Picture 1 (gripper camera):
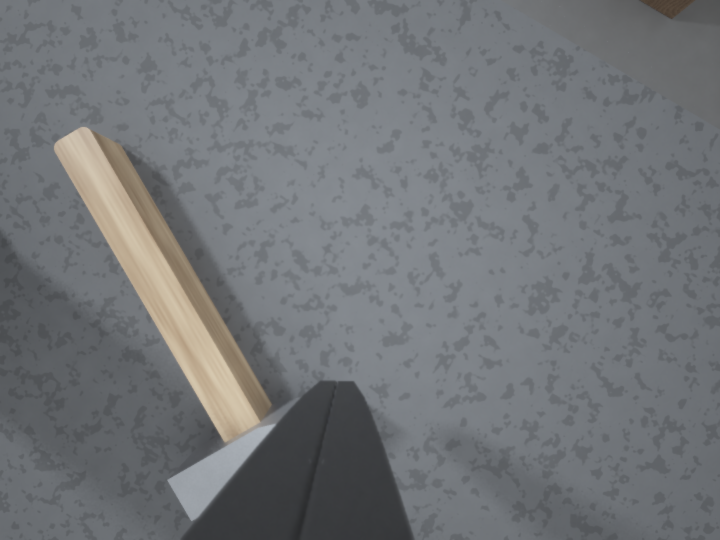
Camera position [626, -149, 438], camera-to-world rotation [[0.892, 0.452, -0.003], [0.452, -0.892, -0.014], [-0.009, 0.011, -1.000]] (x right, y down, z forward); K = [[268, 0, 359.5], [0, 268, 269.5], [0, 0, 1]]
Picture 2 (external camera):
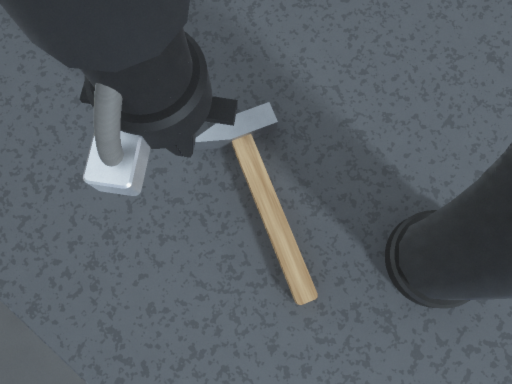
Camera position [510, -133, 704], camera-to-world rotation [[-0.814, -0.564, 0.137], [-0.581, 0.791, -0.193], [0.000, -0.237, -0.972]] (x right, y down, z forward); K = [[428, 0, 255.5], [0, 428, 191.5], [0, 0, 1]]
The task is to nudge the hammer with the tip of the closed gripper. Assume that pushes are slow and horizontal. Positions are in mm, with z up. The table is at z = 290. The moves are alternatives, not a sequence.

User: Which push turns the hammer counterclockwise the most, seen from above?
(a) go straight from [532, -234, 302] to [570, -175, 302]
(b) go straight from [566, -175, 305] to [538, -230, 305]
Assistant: (b)

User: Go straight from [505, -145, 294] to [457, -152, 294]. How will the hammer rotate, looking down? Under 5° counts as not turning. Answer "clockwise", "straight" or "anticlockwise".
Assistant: straight

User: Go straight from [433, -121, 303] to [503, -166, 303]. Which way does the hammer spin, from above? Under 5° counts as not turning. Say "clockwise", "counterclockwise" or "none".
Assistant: none
